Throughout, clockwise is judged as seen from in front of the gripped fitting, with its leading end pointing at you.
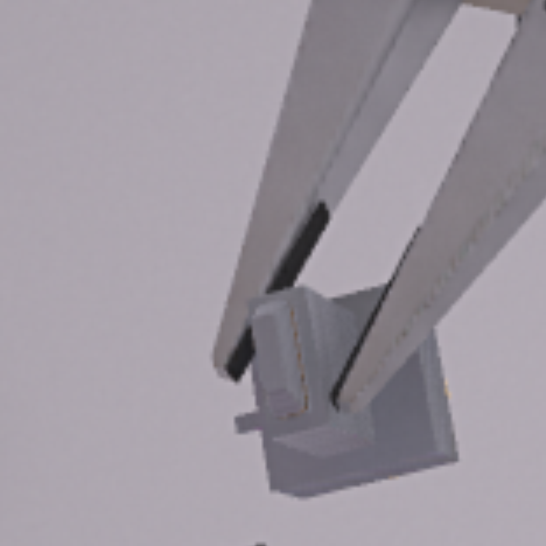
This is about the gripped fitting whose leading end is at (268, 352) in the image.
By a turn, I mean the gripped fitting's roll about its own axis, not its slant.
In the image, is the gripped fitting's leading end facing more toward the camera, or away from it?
Toward
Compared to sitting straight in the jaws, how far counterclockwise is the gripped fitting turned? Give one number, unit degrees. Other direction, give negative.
28
